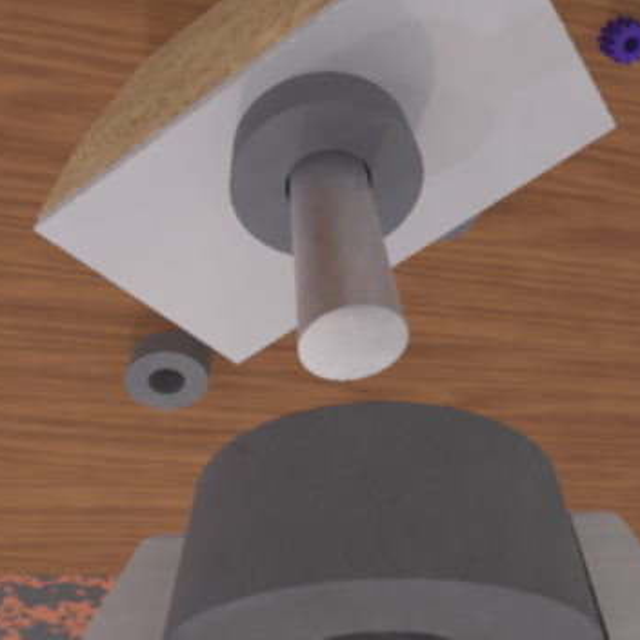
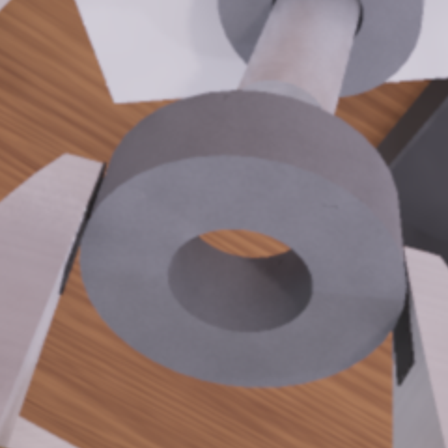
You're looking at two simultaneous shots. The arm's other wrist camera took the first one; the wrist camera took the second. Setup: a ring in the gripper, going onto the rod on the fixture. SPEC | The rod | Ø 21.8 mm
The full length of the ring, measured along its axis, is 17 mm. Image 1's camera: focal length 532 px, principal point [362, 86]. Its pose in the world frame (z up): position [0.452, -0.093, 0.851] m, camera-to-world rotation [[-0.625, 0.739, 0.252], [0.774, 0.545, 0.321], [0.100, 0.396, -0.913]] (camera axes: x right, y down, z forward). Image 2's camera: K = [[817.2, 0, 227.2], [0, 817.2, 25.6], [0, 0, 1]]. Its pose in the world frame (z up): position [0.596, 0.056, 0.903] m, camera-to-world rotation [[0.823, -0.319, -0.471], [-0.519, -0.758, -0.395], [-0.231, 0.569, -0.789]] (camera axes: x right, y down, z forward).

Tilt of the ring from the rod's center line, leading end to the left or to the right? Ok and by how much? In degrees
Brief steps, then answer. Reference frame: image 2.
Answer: Leading end at [248, 209]
10 mm back along its center line: [243, 250]
If it were straight, that would be at [235, 248]
The difference has a component of 8.4 px to the right
At about 5.78 px/mm, that's 8.4 / 5.78 = 1.5 mm
Its back end leans asin(1.5 / 10) = 9° that way, so its leading end points to the left
=> 9 degrees left

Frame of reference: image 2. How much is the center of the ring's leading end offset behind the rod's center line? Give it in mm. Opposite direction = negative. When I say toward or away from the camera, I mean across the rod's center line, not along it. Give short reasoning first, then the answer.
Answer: Image 2: leading end at [248, 209], rod at [277, 123]
Image 1: leading end at [377, 500], rod at [354, 344]
Let g be the gap along the axis, d the offset away from image 2's camera, and s the offset to the right in image 2
s ≈ 0.2 mm
In image 2 it looks 16.7 mm out along the axis: 0.62 g + 0.78 d = 16.7
In image 1 it looks 21.8 mm out along the axis: 0.81 g - 0.59 d + 0.01 s = 21.8
Solving: g = 26.9 mm, d = 0.0 mm
=> 0.0
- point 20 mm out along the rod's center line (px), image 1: [371, 452]
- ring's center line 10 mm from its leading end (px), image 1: [380, 586]
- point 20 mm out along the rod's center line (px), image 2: [256, 184]
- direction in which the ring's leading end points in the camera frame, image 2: [0.11, -0.51, 0.85]
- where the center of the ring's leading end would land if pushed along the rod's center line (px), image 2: [278, 123]
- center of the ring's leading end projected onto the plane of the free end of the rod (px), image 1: [353, 344]

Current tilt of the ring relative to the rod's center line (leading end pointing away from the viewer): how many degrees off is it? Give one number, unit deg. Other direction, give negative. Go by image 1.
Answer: -2
